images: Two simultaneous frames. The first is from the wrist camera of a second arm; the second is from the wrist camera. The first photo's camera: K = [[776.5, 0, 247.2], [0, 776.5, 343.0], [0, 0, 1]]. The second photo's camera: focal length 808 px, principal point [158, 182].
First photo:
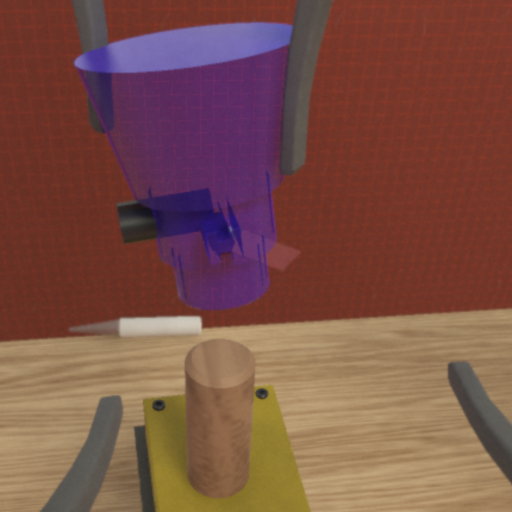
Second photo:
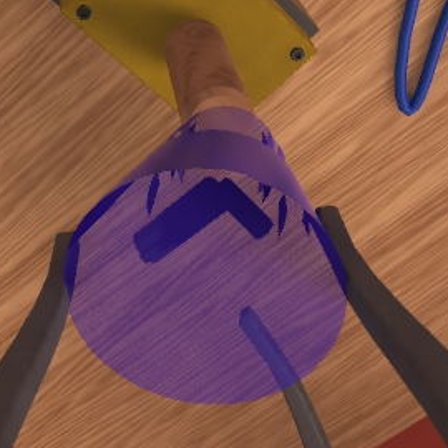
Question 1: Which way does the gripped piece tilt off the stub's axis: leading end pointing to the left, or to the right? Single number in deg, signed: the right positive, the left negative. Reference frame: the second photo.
11.6
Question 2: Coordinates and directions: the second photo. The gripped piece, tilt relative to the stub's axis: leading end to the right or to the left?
Right
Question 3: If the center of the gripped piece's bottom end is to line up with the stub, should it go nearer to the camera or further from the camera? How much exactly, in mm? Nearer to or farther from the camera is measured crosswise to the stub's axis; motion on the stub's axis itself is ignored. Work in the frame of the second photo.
Further, 4.4 mm
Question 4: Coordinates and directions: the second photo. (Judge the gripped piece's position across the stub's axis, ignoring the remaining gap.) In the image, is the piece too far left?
Yes
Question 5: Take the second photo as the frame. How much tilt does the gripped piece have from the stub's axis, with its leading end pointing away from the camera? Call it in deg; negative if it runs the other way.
9.0
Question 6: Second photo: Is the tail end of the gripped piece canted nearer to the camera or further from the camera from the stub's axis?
Nearer
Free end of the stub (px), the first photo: [220, 357]
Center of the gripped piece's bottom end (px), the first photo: [223, 288]
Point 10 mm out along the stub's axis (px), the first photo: [220, 332]
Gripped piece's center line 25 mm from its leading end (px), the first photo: [211, 203]
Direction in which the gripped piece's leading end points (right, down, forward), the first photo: [0.11, 0.85, 0.51]
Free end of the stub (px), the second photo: [219, 122]
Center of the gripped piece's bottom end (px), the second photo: [225, 150]
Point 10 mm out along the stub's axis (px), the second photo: [224, 140]
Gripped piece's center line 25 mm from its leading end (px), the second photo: [218, 196]
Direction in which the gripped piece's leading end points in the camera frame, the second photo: [0.14, -0.46, 0.87]
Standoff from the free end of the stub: 22.4 mm
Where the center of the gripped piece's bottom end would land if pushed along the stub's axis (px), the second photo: [212, 110]
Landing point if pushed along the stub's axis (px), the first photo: [222, 347]
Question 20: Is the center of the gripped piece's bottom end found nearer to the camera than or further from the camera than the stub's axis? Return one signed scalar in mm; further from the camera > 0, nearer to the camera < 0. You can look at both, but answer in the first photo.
4.4
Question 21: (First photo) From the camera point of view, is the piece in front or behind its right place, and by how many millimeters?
Behind, 4.4 mm
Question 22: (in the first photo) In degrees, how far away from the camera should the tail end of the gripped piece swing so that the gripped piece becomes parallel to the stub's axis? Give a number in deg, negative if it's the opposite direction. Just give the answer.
-11.9
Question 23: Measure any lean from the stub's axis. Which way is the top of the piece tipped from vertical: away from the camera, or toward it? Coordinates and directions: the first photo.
away
